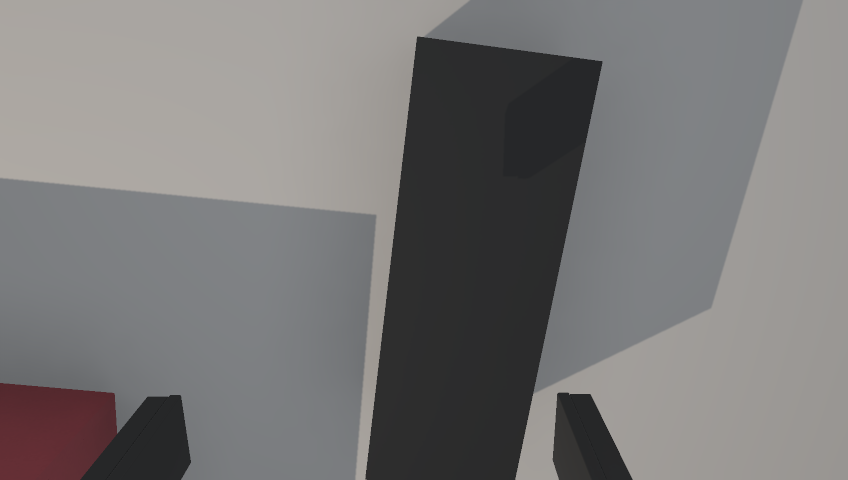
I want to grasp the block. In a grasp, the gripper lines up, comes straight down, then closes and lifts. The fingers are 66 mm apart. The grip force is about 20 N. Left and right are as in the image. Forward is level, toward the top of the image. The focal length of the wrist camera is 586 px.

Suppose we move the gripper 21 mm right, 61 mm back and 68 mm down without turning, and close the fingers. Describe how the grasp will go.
The fingers miss it, and close on air.

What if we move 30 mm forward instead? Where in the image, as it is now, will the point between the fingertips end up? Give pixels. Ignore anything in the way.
(365, 272)

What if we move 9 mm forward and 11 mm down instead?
(374, 353)

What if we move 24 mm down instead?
(380, 359)
